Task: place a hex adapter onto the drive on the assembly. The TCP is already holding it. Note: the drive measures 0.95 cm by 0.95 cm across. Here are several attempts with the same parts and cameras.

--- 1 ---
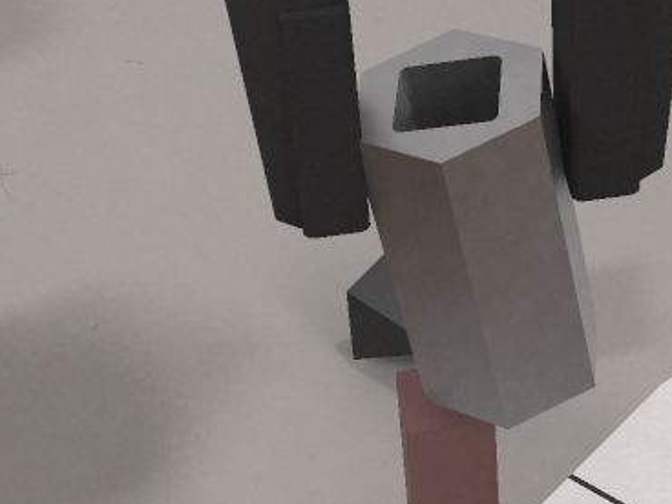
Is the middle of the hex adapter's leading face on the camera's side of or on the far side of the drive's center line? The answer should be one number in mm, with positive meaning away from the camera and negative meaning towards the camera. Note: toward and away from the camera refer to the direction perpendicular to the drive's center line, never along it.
+0.9
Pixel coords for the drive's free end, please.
(444, 396)
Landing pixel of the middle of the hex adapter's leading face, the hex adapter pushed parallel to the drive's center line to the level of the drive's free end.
(513, 386)

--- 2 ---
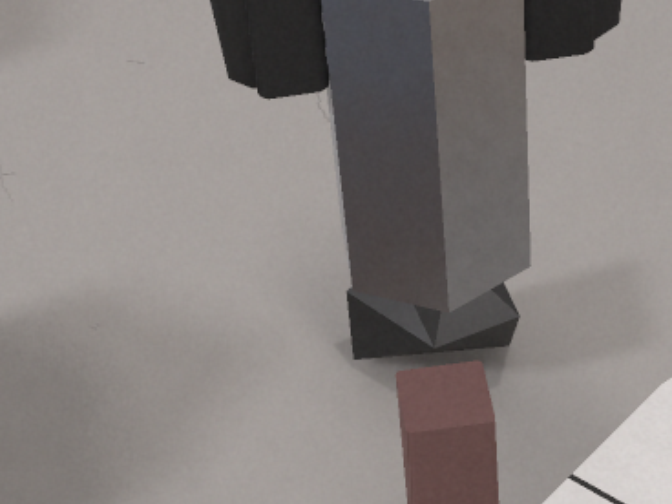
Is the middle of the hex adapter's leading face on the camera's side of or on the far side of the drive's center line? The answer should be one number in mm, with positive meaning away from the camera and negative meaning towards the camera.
0.0
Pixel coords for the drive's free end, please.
(444, 396)
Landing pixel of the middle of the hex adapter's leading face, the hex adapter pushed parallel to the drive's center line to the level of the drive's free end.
(444, 396)

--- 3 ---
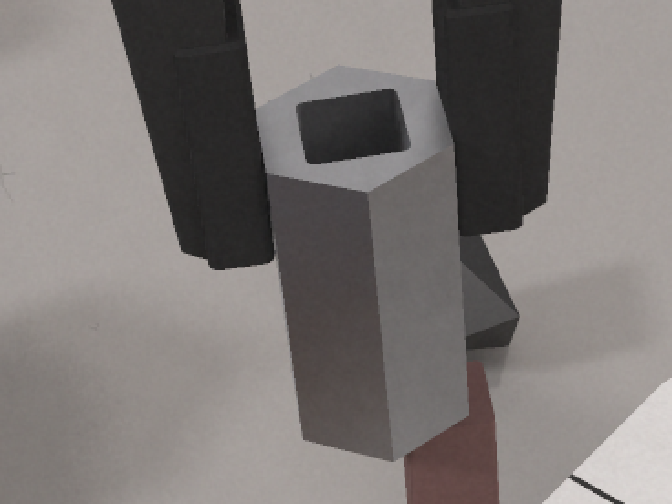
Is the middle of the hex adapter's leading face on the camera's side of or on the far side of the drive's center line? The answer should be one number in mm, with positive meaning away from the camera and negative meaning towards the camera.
-0.9
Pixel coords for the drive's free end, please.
(444, 396)
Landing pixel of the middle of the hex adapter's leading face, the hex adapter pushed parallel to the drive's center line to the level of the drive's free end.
(380, 407)
